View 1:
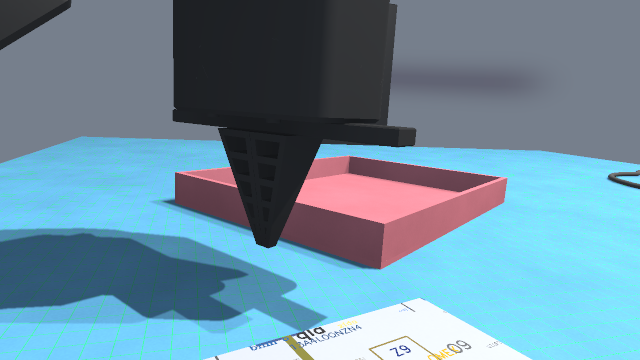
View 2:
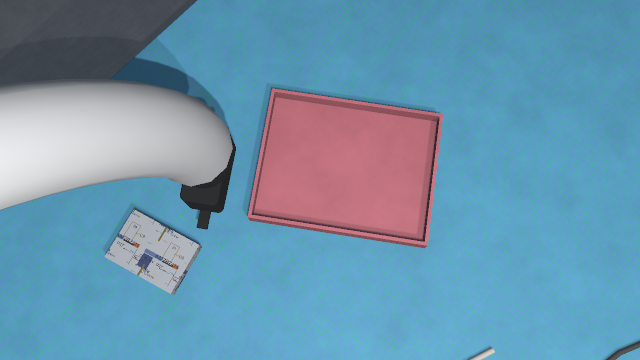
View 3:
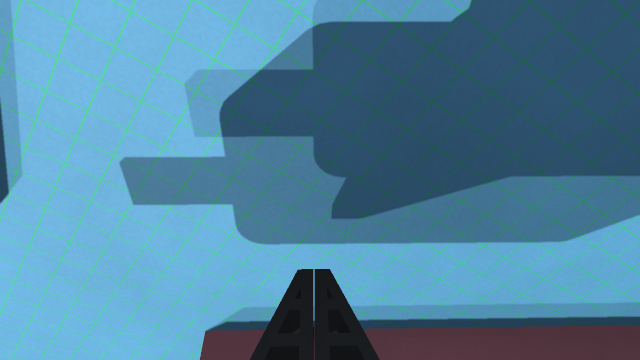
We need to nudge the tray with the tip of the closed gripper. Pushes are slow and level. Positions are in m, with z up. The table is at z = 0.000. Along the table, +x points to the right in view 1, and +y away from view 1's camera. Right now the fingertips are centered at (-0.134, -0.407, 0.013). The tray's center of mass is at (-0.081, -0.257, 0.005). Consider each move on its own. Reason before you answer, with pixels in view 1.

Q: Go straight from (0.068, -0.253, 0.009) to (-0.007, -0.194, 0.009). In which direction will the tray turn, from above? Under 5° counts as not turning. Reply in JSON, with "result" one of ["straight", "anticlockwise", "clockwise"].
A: Center of mass: (357, 196)
Path: (540, 200) to (429, 182)
Looking along the push, its line passes 0.095 m right of the center of mass.
Pushing on the right turns it counterclockwise.
Answer: {"result": "anticlockwise"}

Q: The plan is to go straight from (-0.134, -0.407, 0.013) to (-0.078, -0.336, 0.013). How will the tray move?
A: Center of mass: (357, 196)
Path: (266, 245) to (375, 211)
Looking along the push, its line passes 0.051 m right of the center of mass.
Pushing on the right turns it counterclockwise.
Answer: It slides, and turns counterclockwise by about 10° (seen from above).

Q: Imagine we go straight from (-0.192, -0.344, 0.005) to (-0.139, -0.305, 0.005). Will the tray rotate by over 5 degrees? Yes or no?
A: Center of mass: (357, 196)
Path: (181, 218) to (278, 207)
Looking along the push, its line passes 0.003 m right of the center of mass.
That leaves almost no lever to turn it.
Answer: No

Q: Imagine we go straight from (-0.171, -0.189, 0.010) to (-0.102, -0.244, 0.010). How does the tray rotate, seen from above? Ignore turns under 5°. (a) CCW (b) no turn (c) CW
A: Center of mass: (357, 196)
Path: (257, 171) to (331, 186)
Looking along the push, its line passes 0.003 m right of the center of mass.
That leaves almost no lever to turn it.
Answer: b

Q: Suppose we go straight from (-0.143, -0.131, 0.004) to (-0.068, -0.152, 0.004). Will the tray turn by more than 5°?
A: Center of mass: (357, 196)
Path: (290, 169) to (360, 176)
Looking along the push, its line passes 0.105 m left of the center of mass.
Pushing on the left turns it clockwise.
Answer: Yes.
